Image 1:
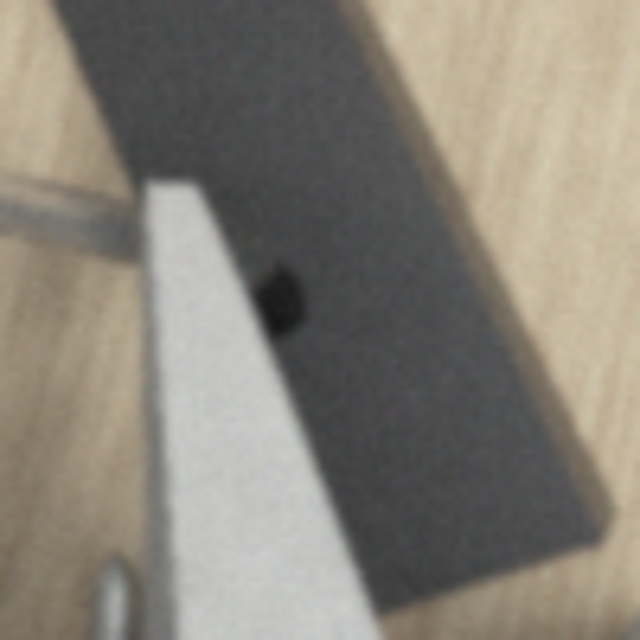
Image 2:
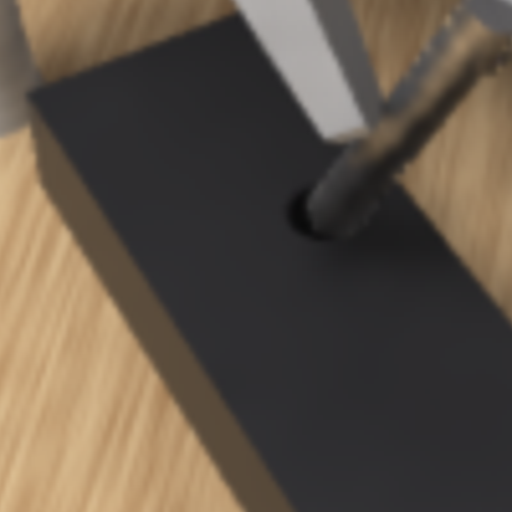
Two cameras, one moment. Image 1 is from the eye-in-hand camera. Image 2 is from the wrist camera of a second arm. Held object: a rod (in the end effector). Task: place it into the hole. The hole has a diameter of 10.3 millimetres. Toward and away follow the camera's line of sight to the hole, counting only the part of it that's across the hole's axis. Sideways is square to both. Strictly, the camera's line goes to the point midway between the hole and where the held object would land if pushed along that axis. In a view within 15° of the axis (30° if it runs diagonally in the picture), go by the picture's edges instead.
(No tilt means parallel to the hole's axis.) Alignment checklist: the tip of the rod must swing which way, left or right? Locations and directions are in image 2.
right
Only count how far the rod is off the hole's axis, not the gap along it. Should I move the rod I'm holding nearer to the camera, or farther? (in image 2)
I should move it farther.
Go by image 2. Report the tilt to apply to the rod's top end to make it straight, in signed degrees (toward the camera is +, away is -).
-13°
